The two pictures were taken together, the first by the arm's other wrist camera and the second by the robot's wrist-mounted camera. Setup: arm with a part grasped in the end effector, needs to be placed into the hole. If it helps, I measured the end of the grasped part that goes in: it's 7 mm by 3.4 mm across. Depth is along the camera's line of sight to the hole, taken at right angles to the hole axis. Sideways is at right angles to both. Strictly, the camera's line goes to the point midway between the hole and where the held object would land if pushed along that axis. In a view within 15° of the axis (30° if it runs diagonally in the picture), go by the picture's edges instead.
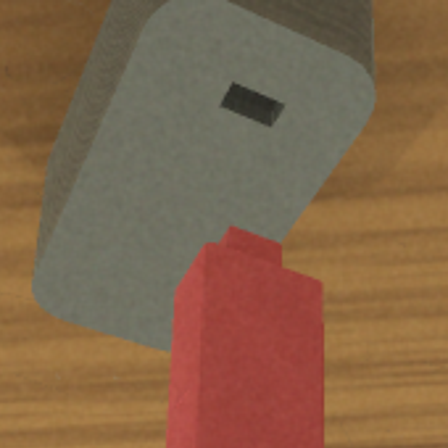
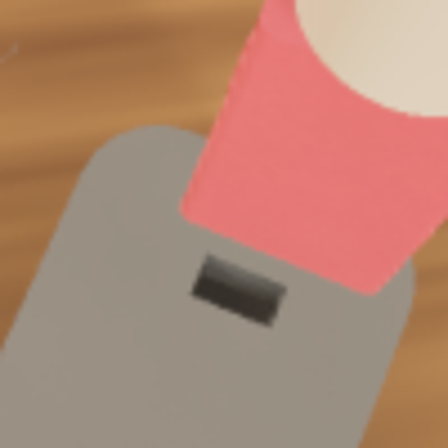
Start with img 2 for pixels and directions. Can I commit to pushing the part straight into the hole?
Yes. It's lined up and straight, so guide it straight in.
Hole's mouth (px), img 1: [252, 105]
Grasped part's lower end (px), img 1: [249, 242]
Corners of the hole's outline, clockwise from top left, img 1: [232, 82], [286, 104], [271, 127], [219, 106]
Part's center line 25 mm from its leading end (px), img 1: [245, 415]
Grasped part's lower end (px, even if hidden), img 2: [285, 219]
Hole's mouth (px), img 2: [239, 291]
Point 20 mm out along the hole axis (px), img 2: [277, 230]
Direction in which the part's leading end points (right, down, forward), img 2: [-0.04, 0.40, 0.92]
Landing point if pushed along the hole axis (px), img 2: [240, 290]
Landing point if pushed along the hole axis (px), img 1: [253, 105]
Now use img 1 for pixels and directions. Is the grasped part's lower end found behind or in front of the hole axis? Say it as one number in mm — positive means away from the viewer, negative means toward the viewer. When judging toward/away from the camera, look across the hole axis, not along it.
0
